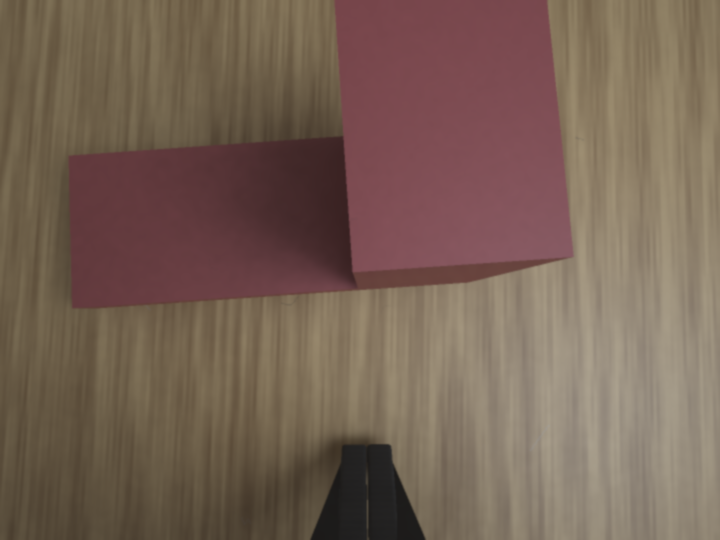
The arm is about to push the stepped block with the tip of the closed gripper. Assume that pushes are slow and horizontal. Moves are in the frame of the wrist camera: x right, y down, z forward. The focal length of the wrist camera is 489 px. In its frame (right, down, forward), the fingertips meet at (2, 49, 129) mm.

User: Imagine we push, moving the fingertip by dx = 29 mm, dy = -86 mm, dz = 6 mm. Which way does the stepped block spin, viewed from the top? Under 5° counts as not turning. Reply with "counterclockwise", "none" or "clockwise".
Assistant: counterclockwise

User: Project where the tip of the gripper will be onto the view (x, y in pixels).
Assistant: (469, 136)

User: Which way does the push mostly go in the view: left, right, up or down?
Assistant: up

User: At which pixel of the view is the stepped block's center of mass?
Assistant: (350, 199)

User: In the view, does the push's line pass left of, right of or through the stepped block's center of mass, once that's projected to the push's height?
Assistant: Right of it
